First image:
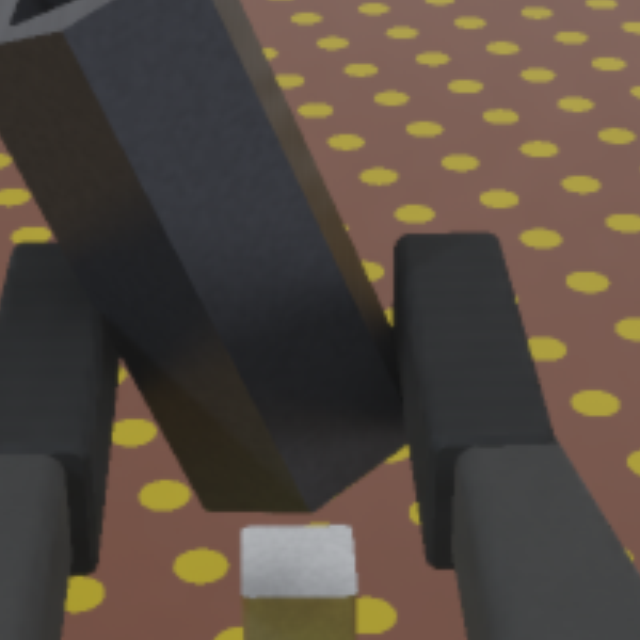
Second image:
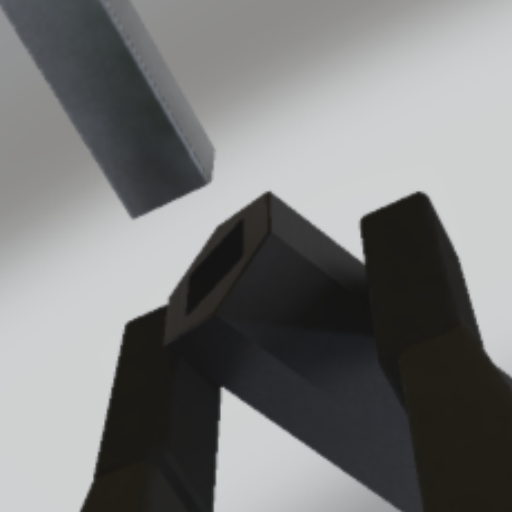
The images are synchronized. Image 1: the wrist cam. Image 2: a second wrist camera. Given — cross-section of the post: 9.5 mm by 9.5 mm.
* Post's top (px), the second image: [174, 183]
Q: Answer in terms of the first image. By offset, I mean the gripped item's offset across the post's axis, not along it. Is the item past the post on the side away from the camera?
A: Yes
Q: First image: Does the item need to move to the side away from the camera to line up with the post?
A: No
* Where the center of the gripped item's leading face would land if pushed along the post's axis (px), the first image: [311, 551]
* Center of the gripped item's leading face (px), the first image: [310, 440]
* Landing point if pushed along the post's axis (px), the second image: [165, 183]
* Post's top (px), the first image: [297, 560]
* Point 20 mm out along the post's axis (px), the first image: [296, 356]
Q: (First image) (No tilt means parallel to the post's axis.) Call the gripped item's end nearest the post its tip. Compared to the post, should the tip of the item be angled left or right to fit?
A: Left.
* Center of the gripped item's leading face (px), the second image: [215, 266]
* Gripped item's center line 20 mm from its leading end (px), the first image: [209, 239]
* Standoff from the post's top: 11.2 mm
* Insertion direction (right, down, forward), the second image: [-0.45, -0.79, -0.41]
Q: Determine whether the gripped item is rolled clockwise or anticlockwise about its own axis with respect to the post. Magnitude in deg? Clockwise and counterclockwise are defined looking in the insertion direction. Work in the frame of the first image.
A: 1° clockwise
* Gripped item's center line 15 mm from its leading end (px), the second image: [316, 340]
